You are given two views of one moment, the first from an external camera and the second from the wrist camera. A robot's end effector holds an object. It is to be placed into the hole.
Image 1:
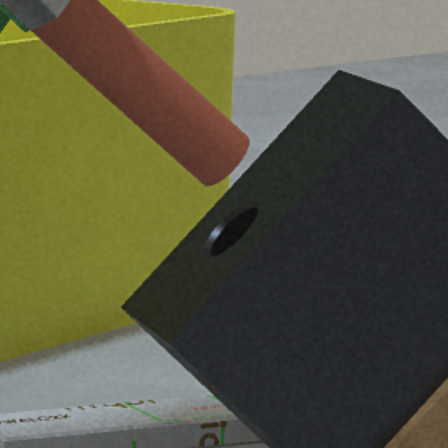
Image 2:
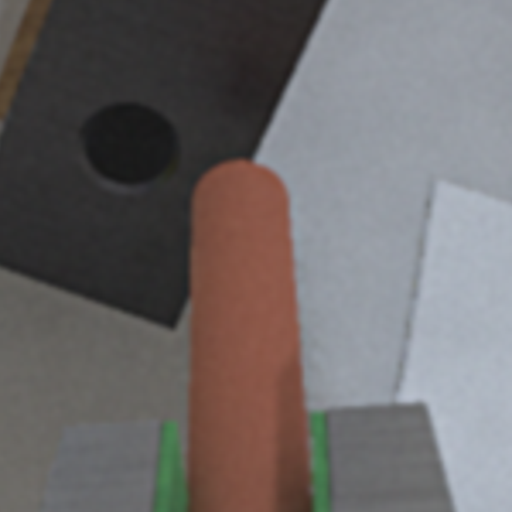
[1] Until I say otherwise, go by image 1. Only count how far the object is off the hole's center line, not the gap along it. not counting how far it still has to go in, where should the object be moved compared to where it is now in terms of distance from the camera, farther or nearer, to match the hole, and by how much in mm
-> farther, 11.3 mm
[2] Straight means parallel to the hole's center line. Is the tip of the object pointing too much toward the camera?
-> No
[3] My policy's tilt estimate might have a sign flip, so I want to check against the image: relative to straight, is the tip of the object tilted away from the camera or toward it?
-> The tip is tilted away from the camera.
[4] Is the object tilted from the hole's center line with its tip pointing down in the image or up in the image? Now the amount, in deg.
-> up, 2.2°
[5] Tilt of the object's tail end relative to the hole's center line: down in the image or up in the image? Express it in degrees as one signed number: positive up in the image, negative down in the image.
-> -2.2
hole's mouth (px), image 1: (231, 229)
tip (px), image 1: (225, 160)
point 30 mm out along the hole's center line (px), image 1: (102, 104)
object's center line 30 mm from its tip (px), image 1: (89, 38)
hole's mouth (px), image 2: (128, 149)
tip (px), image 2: (241, 202)
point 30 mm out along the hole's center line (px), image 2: (97, 307)
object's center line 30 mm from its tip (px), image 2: (247, 407)
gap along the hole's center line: 12.7 mm
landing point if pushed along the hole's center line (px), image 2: (243, 142)
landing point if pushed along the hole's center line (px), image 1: (280, 214)
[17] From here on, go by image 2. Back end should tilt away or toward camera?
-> toward
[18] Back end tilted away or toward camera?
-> away
